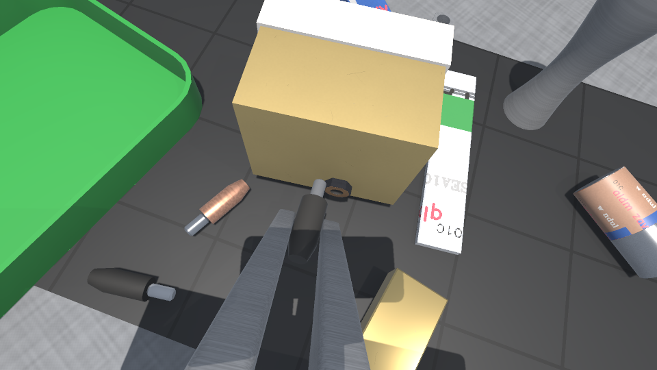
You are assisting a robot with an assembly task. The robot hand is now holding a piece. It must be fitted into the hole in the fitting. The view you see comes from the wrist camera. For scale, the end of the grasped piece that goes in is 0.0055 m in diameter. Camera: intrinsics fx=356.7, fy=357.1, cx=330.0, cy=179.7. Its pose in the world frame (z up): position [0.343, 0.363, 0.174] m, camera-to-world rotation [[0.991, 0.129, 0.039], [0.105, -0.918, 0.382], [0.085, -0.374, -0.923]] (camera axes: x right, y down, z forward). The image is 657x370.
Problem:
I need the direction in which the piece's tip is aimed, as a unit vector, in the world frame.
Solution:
[0.14, 0.96, -0.24]

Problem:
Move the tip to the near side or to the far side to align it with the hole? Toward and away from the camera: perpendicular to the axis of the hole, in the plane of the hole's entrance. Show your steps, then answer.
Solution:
Tip at x=320, y=181, hole at x=336, y=192
Gap along the axis ≈ 0.6 mm
Pushed straight in, it lands at x=320, y=180
Its miss has a component of 8.0 px to the near side
Scale that way ≈ 0.82 px/mm
Offset = 8.0 / 0.82 = 9.8 mm
Answer: far side

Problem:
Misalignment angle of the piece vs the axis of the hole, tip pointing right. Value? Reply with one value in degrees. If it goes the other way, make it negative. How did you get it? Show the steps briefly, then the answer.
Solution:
Tip at x=320, y=181
30 mm back along its center line: x=302, y=242
If it were straight, that would be at x=305, y=249
The difference has a component of 3.4 px left
At about 2.54 px/mm, that's 3.4 / 2.54 = 1.3 mm
Its back end leans asin(1.3 / 30) = 2° that way, so its tip points right
Answer: +2

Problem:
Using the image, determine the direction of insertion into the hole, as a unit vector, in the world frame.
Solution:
[0.09, 1.00, 0.00]

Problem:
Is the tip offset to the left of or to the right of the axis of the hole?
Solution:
left

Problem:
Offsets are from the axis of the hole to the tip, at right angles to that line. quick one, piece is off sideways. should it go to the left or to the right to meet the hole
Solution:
to the right

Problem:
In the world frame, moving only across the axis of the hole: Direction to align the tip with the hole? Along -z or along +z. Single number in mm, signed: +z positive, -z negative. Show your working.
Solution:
Move right ≈ 8.0 mm, along [1.00, -0.09, 0.00]
Move to the far side ≈ 9.8 mm, along [0.00, 0.00, -1.00]
z: 8.0 × 0.0 + 9.8 × -1.0 = -9.8 mm
Answer: -9.8

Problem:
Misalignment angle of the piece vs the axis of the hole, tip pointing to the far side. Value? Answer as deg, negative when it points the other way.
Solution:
+14

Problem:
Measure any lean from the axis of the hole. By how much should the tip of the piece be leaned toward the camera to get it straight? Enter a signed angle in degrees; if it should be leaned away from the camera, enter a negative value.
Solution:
14°

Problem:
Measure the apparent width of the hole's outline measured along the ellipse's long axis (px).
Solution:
13

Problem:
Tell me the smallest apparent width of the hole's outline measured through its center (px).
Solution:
5

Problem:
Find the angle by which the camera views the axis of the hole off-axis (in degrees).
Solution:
69

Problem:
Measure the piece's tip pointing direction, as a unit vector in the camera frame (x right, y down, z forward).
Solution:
[0.21, -0.77, 0.60]

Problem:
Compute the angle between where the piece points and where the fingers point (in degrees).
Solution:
38

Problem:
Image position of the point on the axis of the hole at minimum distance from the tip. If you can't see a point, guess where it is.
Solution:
x=336, y=193
